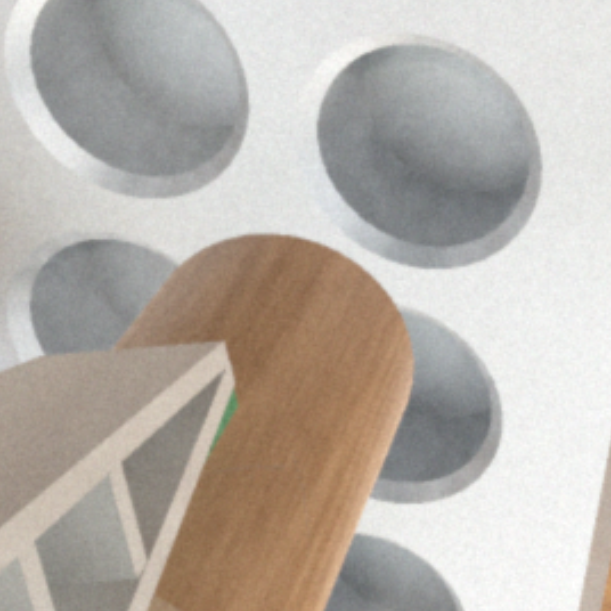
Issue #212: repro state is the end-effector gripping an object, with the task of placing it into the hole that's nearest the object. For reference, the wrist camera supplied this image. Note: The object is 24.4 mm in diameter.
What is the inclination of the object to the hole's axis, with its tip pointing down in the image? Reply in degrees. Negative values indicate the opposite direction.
4
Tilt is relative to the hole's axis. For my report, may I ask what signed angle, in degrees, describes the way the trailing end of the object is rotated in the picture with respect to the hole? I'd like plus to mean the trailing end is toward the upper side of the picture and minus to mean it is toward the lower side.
+4°
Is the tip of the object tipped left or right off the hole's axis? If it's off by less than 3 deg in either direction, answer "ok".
left
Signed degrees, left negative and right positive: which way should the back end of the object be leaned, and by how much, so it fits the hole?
-8°
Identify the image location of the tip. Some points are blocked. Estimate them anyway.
[286, 347]
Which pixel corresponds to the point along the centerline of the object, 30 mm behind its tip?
[192, 509]
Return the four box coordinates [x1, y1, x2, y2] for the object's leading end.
[176, 246, 395, 443]
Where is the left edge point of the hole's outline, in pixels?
[311, 148]
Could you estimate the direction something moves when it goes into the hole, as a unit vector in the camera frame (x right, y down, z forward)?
[0.14, -0.47, 0.87]
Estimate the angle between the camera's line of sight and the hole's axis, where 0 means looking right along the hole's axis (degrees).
30 deg
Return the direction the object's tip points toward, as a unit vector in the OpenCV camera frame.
[0.00, -0.41, 0.91]
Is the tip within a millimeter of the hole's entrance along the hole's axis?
no
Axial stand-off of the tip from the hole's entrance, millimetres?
45.2 mm
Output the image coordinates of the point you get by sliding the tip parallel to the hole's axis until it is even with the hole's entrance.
[432, 158]
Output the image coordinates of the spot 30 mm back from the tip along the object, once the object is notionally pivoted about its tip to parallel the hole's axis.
[144, 530]
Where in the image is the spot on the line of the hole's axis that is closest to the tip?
[267, 342]
